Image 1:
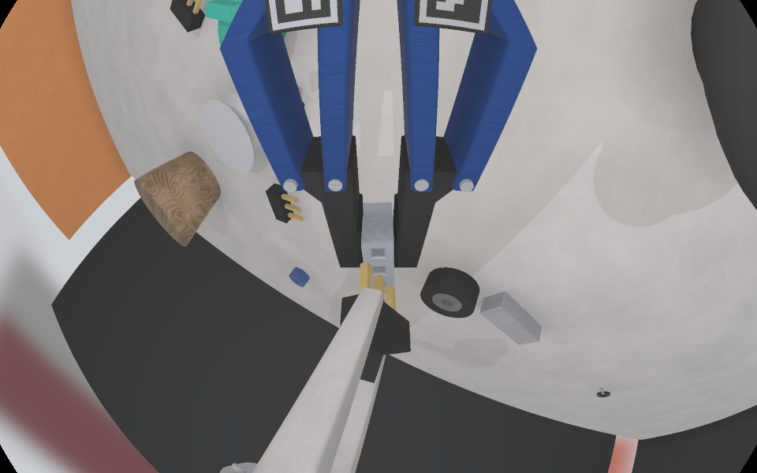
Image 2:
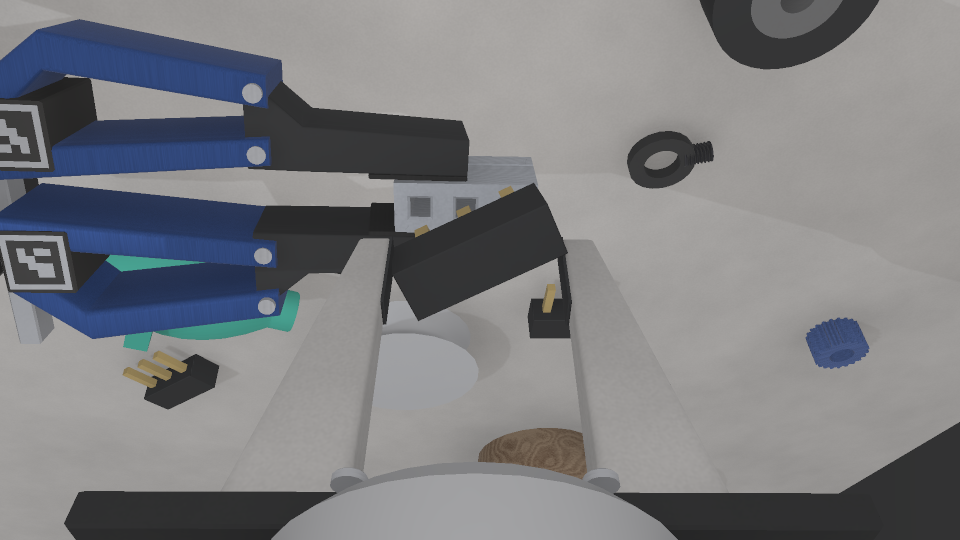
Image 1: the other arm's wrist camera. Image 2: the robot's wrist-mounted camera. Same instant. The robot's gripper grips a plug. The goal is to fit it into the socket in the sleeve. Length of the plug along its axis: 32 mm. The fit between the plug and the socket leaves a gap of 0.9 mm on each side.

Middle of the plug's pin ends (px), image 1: (379,276)
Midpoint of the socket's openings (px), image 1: (379,270)
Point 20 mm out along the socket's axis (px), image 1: (379,308)
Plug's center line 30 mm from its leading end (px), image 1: (379,340)
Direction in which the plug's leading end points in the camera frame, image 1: [0.00, -0.79, 0.61]
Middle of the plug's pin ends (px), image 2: (465,213)
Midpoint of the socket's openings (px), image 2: (465,209)
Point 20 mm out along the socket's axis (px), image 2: (464,237)
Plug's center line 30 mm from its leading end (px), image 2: (480,260)
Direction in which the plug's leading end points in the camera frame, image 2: [-0.13, -0.42, 0.90]
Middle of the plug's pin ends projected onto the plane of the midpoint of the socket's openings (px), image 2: (465,209)
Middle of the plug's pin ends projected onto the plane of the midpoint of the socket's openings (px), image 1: (379,270)
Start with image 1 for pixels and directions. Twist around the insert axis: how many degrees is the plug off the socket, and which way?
25°, counterclockwise
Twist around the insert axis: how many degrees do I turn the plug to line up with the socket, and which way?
25°, clockwise
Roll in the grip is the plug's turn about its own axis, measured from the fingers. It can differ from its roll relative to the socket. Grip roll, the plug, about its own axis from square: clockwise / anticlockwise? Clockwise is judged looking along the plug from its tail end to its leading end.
Anticlockwise
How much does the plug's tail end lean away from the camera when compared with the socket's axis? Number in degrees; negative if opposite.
7
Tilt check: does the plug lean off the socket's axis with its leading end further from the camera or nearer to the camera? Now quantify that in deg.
Nearer, 7°
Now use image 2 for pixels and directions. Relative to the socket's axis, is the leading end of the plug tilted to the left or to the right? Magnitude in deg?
Left, 7°
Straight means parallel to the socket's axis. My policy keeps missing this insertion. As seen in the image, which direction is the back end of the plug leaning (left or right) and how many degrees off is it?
Right, 7 degrees
